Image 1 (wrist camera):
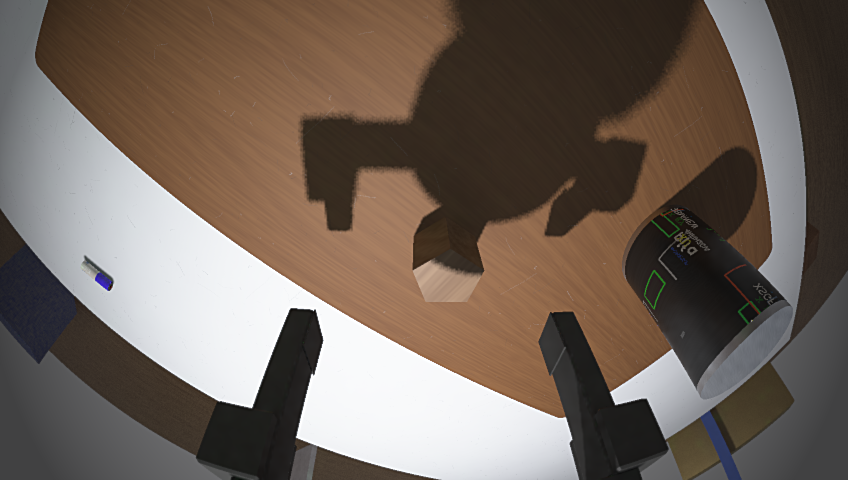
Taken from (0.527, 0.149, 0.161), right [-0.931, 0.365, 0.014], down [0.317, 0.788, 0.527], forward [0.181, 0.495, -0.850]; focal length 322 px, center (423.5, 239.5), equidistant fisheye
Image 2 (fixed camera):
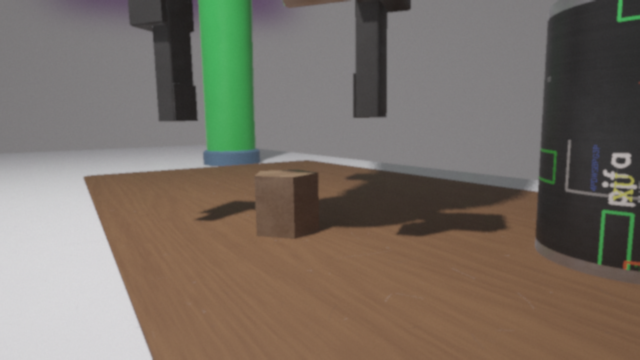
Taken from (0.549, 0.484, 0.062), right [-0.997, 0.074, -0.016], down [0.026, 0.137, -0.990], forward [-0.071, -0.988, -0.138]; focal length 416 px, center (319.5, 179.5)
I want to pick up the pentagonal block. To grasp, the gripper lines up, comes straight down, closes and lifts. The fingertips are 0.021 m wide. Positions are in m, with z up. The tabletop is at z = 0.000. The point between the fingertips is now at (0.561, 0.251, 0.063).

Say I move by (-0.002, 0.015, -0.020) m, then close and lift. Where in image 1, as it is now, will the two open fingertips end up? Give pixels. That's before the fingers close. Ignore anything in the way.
(347, 314) and (540, 315)

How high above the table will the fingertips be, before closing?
0.043 m

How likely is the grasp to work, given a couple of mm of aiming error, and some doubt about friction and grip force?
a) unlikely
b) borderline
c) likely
a

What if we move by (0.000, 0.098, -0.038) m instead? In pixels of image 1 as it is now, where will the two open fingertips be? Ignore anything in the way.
(407, 372) and (543, 368)

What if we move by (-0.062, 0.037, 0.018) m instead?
(480, 374) and (662, 352)

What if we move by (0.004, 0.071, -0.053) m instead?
(386, 337) and (529, 335)

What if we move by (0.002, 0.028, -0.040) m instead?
(356, 308) and (527, 309)
